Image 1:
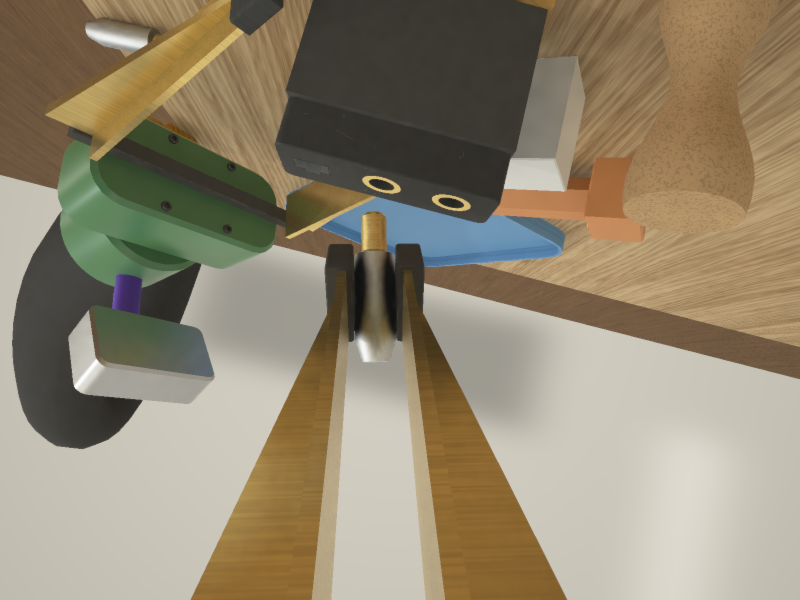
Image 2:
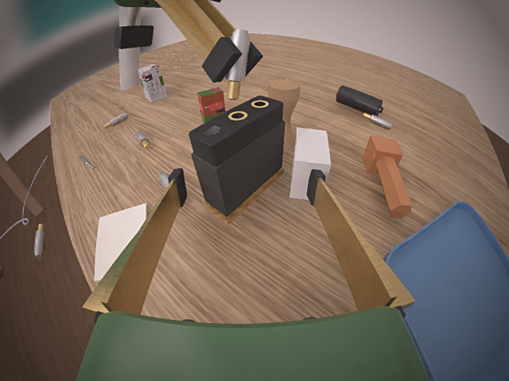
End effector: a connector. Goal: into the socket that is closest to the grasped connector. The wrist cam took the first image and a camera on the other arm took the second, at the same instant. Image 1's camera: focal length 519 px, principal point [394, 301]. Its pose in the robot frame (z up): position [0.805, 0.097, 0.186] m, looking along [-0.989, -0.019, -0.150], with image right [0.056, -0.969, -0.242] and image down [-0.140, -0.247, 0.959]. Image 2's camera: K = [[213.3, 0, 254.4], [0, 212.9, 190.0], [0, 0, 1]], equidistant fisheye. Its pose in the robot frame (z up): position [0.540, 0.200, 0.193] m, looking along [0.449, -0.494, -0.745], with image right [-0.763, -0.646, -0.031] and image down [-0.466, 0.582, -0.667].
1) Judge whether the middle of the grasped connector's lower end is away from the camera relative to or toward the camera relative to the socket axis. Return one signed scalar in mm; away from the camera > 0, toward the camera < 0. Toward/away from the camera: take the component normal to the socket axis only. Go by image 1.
-4
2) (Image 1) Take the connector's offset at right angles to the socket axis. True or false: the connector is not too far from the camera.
True
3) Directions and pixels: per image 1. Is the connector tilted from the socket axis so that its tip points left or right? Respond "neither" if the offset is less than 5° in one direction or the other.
left
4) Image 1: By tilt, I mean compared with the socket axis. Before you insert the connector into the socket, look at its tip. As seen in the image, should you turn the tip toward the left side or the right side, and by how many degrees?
The right side, 15 degrees
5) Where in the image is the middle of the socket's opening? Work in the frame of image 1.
[381, 184]
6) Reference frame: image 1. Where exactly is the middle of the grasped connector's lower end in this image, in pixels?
[373, 214]
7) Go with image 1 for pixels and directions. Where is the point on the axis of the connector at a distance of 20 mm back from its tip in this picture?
[374, 274]
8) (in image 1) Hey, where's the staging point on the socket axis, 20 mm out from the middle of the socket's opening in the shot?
[366, 240]
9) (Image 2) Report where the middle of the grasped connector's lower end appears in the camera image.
[232, 99]
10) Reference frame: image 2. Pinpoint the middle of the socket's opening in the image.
[237, 115]
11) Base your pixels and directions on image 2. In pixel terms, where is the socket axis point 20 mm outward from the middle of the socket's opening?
[235, 89]
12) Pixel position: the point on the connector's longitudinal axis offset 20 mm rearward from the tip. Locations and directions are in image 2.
[235, 70]
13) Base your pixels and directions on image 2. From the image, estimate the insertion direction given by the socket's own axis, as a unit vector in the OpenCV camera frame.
[0.03, 0.67, 0.74]
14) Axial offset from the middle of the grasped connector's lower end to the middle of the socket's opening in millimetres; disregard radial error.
12 mm
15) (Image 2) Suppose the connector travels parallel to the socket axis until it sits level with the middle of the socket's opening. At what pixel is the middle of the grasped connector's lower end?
[234, 114]
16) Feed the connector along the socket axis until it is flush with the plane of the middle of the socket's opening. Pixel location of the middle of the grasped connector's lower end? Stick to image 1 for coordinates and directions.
[382, 180]
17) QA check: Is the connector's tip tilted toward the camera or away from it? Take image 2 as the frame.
The tip is tilted 11° toward the camera.
